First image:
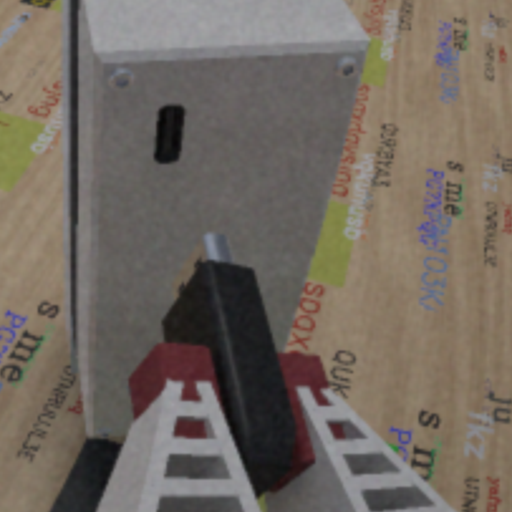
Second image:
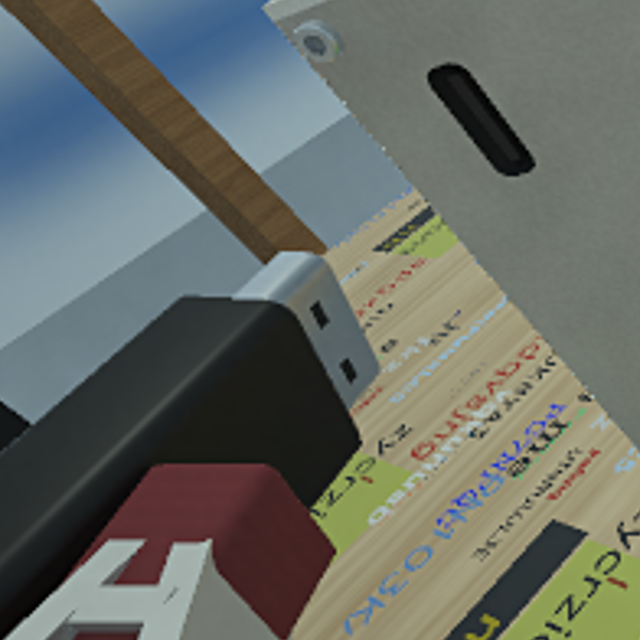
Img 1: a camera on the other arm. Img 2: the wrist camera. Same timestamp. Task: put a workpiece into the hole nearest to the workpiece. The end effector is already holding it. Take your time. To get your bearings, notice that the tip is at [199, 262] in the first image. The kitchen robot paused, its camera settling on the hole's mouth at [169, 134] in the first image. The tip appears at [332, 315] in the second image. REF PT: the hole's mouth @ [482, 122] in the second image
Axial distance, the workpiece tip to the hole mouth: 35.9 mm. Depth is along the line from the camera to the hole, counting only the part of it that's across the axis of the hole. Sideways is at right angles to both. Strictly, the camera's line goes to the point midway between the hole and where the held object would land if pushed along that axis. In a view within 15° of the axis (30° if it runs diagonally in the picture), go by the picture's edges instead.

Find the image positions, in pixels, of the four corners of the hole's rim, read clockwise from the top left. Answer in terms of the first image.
[158, 105], [185, 103], [179, 162], [153, 164]

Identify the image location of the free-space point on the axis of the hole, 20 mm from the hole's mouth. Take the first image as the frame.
[186, 198]

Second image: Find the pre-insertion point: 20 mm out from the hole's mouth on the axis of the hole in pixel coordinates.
[404, 212]

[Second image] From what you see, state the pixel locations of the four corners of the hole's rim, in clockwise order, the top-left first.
[419, 73], [459, 58], [541, 168], [503, 180]

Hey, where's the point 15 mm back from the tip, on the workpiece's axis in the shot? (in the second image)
[229, 425]

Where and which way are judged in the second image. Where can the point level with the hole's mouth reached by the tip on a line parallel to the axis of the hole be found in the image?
[486, 132]

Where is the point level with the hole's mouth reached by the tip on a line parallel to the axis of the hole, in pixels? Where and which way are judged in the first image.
[166, 140]

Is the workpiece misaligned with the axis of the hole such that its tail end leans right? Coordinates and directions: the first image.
no

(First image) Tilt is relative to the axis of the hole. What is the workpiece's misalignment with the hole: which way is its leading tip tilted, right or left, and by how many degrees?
Right, 2 degrees

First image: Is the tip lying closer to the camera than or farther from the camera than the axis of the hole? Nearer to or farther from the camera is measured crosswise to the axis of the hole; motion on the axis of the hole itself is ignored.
farther

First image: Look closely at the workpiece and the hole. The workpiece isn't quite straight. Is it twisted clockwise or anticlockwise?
clockwise

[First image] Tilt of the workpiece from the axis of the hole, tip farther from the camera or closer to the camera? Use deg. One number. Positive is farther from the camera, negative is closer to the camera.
2
